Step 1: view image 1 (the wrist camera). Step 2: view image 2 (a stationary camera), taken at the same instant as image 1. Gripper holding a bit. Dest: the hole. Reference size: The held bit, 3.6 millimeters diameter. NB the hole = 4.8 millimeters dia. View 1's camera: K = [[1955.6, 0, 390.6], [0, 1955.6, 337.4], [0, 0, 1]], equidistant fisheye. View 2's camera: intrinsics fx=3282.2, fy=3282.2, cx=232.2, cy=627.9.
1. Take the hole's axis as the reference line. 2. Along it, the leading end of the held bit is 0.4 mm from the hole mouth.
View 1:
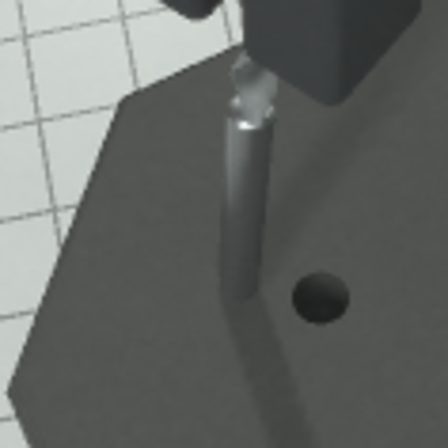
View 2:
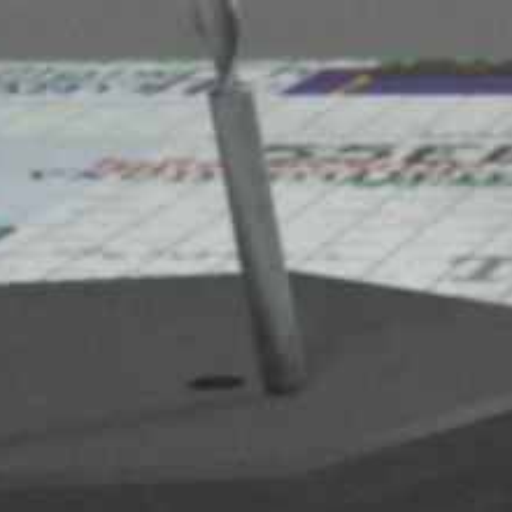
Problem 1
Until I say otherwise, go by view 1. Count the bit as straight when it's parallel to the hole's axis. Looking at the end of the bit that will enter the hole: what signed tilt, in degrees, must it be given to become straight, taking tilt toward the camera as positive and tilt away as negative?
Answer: -7°

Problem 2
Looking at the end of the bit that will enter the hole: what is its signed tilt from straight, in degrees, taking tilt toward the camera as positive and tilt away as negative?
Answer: 7°

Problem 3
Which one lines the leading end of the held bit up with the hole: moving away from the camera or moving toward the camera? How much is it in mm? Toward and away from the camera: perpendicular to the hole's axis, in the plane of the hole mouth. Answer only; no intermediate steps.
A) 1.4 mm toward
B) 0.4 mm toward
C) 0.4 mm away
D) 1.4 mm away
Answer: A

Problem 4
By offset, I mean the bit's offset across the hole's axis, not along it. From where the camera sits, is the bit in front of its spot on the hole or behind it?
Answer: behind

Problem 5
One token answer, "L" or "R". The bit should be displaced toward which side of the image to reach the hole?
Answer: R

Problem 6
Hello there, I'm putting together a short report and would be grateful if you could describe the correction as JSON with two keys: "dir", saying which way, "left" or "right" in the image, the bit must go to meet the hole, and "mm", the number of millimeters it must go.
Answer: {"dir": "right", "mm": 6.9}
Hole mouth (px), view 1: (320, 298)
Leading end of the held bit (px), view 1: (237, 286)
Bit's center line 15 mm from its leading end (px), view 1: (245, 183)
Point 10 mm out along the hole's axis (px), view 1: (319, 245)
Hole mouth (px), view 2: (216, 383)
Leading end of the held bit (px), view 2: (285, 387)
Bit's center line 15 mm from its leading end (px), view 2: (251, 206)
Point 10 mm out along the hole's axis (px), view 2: (210, 261)
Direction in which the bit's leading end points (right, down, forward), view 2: [0.18, 0.91, 0.36]
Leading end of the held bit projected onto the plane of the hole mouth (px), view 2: (286, 392)
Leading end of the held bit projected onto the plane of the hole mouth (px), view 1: (238, 288)

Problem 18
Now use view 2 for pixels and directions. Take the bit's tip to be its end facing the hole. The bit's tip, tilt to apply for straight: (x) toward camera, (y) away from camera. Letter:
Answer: x

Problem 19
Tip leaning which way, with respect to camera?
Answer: Away from the camera.
